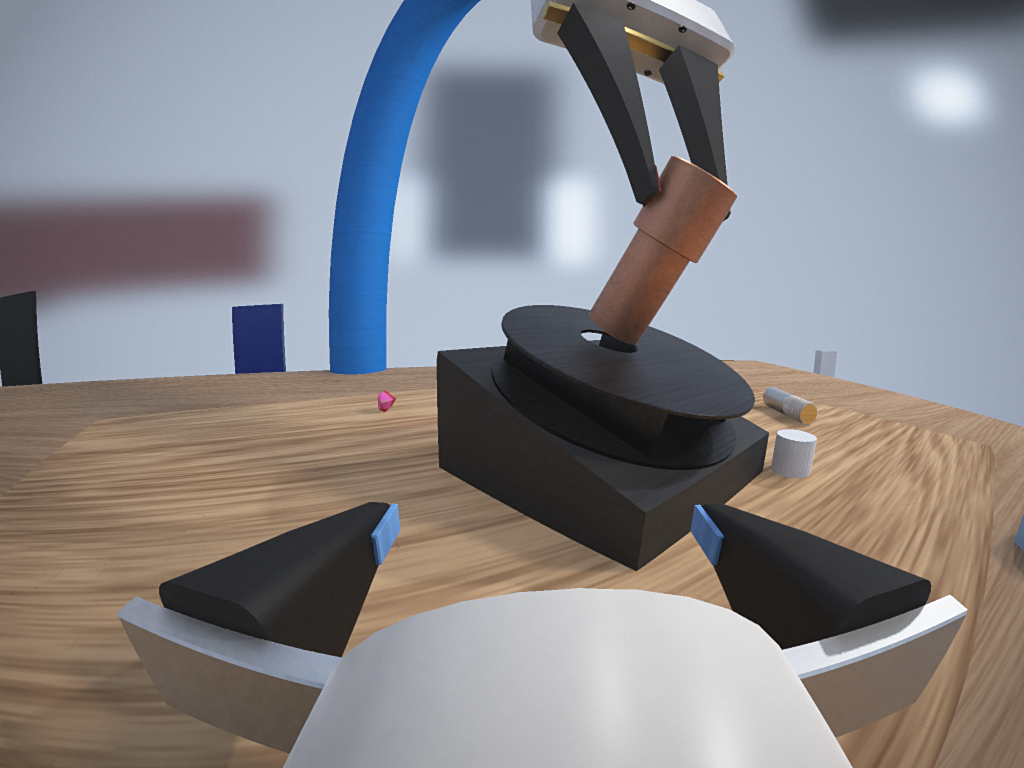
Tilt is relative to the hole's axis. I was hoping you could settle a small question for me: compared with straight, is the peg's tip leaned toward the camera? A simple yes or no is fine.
No
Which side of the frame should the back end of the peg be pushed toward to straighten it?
Left
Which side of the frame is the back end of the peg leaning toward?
Right
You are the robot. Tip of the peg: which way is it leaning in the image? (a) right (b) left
b
